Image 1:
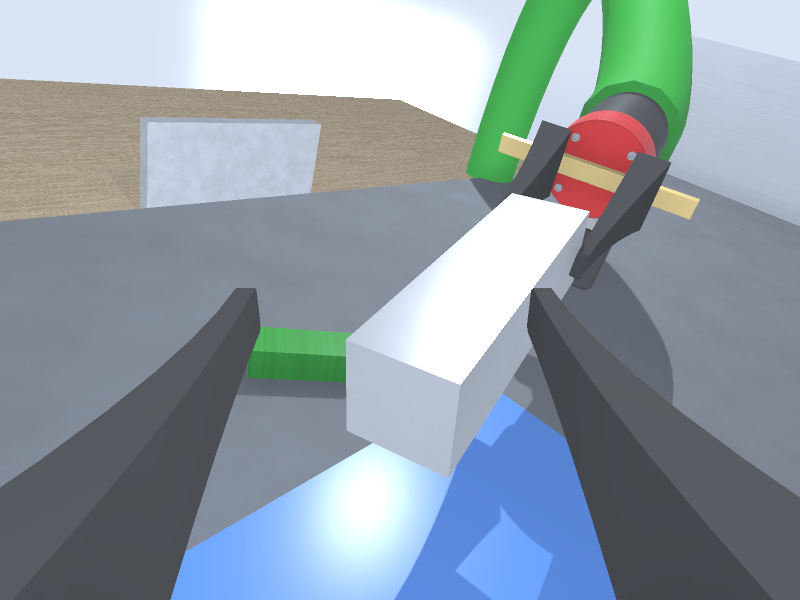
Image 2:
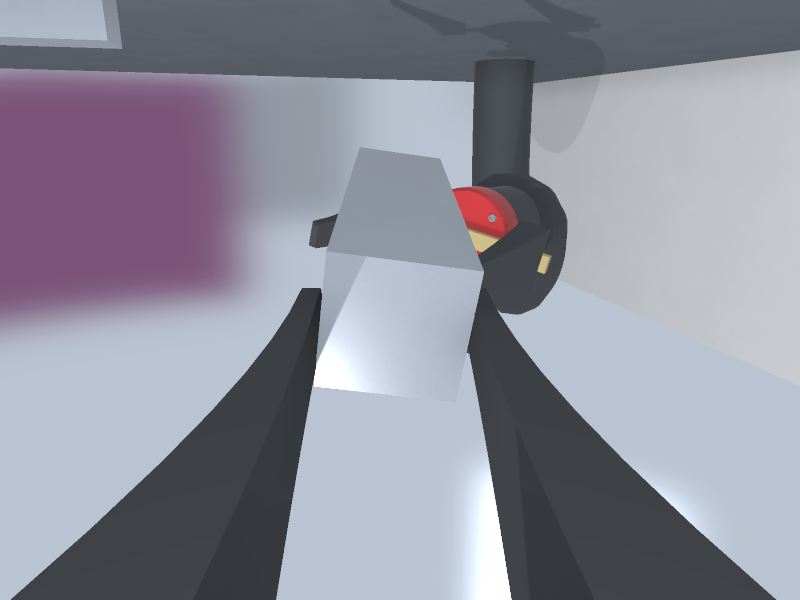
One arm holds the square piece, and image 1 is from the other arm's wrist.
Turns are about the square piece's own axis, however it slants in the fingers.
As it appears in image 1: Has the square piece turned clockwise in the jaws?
No
